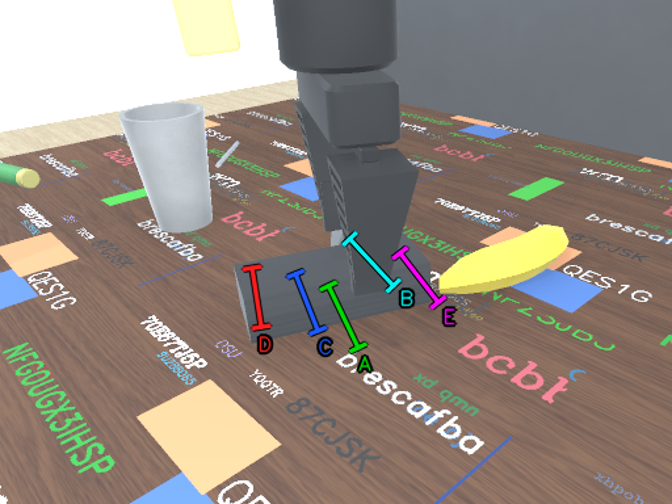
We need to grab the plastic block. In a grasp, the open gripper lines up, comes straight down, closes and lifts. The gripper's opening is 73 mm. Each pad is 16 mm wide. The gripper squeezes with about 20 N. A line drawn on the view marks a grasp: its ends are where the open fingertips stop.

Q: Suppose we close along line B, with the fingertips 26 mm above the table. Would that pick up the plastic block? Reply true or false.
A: true
